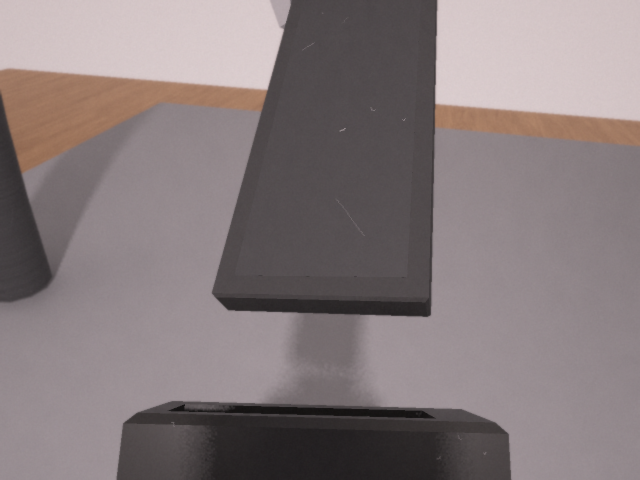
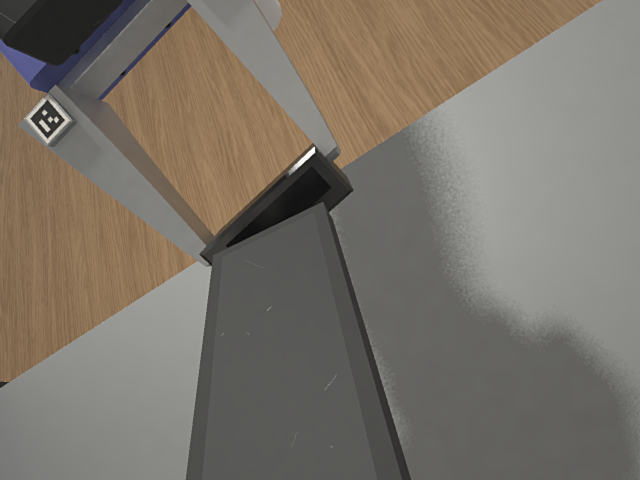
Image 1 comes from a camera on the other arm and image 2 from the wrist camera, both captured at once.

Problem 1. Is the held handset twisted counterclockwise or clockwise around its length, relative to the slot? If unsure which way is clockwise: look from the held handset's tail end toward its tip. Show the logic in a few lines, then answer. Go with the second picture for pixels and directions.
Across its tip, its midline runs from (221, 261) to (326, 210)
Matched to the slot, that would run from (231, 272) to (317, 198)
So it's rolled about 16° clockwise
Answer: Clockwise

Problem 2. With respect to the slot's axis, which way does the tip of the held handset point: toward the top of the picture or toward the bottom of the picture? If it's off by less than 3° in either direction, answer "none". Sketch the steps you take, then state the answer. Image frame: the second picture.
Tip at (272, 236)
50 mm back along its center line: (279, 325)
If it were straight, that would be at (256, 281)
The difference has a component of 47.6 px toward the bottom of the picture
At about 3.31 px/mm, that's 47.6 / 3.31 = 14.4 mm
Its tail end leans asin(14.4 / 50) = 17° that way, so its tip points toward the top of the picture
Answer: Up

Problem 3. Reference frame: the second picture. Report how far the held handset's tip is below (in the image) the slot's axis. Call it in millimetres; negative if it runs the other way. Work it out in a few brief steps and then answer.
Tip at (272, 236), slot at (277, 217)
Gap along the axis ≈ 20.7 mm
Pushed straight in, it lands at (277, 224)
Its miss has a component of 7.3 px toward the bottom of the picture
Scale that way ≈ 2.34 px/mm
Offset = 7.3 / 2.34 = 3.1 mm
Answer: 3.1
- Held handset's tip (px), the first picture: (318, 306)
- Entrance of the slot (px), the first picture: (302, 410)
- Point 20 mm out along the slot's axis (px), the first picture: (306, 308)
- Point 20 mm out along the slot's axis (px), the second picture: (273, 228)
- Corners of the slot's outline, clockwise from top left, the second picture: (225, 245), (311, 165), (331, 187), (245, 266)
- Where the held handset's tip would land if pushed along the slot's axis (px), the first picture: (314, 410)
